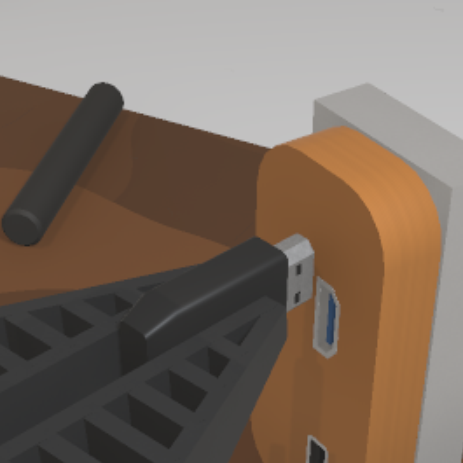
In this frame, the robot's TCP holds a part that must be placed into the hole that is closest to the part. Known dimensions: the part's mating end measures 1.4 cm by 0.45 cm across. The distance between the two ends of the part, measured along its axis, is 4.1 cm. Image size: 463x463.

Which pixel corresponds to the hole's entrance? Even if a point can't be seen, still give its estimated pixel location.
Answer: [326, 321]
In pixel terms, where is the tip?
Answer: [305, 269]
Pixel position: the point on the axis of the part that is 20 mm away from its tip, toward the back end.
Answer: [226, 313]
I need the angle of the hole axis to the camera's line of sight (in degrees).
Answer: 58.0
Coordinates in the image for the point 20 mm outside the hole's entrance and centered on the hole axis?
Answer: [240, 357]
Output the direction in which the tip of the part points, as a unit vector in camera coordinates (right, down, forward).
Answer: [0.69, -0.44, 0.58]
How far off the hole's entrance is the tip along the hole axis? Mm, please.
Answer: 2.6 mm
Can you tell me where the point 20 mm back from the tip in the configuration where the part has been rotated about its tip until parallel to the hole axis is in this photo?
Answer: [216, 304]
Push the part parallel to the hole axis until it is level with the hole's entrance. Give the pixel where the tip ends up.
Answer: [316, 265]
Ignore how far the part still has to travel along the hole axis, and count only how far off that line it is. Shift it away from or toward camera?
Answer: Away
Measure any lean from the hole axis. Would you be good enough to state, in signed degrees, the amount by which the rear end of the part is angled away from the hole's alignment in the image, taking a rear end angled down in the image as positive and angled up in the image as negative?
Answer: +5.9°
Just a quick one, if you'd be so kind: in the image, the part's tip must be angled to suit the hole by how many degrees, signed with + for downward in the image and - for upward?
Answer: +5.9°
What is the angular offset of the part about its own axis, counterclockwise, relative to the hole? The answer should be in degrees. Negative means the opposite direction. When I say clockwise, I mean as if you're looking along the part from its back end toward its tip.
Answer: 0.0
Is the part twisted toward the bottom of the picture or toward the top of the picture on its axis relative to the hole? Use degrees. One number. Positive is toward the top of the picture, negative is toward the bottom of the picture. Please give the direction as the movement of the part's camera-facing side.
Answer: 0.0
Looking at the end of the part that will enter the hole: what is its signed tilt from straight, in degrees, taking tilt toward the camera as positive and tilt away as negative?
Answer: -5.8°
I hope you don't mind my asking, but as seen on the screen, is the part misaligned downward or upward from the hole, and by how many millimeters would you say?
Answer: Upward, 10.3 mm
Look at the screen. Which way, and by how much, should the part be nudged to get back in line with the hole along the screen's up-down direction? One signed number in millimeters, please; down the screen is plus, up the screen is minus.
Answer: +10.3 mm
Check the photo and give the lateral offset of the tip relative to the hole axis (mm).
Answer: 11.1
